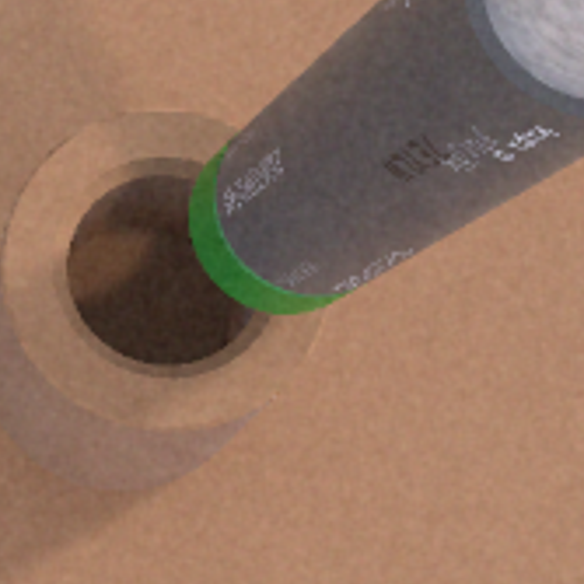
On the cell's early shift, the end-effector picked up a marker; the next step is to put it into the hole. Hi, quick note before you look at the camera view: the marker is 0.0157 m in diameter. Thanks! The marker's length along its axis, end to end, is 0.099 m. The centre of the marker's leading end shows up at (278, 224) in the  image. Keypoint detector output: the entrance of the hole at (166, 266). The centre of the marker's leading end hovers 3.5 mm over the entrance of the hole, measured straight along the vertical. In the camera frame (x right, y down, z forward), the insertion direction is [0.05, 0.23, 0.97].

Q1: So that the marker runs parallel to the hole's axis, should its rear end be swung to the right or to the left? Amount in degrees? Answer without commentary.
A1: 6 degrees left
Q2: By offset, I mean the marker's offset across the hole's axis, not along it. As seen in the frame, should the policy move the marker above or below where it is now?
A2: Below
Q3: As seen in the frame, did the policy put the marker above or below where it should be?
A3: Above
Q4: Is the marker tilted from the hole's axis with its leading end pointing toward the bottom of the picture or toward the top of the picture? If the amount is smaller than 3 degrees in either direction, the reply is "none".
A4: none
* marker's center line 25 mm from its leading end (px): (372, 154)
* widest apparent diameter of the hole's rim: 198 px
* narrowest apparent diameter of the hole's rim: 189 px
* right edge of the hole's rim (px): (265, 265)
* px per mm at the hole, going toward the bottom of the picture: 11.6
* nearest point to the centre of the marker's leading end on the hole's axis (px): (171, 257)
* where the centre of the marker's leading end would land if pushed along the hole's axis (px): (272, 233)
